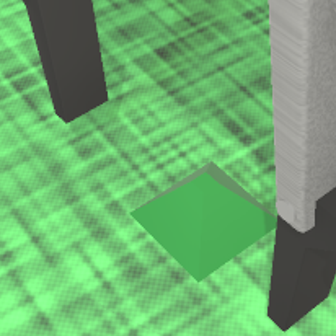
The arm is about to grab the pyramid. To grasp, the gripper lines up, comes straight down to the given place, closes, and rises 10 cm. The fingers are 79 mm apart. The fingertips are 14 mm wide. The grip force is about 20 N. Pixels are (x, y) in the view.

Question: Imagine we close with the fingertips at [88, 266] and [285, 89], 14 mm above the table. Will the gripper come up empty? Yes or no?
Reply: Yes
